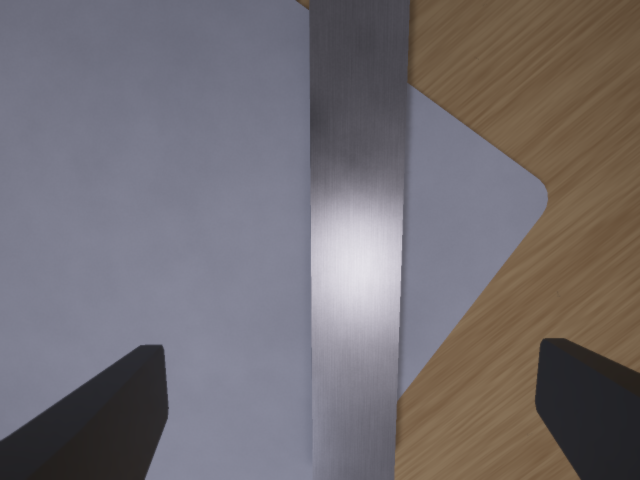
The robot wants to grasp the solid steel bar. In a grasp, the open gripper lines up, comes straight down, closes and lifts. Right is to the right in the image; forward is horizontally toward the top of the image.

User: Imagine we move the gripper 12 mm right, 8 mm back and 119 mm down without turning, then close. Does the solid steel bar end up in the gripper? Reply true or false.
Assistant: false

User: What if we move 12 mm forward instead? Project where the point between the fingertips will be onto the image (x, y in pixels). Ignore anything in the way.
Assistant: (354, 326)

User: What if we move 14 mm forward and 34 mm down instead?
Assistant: (343, 275)

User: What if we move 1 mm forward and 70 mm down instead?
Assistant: (336, 279)

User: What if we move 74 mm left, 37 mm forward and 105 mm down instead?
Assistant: (150, 170)

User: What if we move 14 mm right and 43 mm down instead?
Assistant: (385, 309)

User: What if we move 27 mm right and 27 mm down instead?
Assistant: (443, 329)

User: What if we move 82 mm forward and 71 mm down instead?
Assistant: (337, 42)
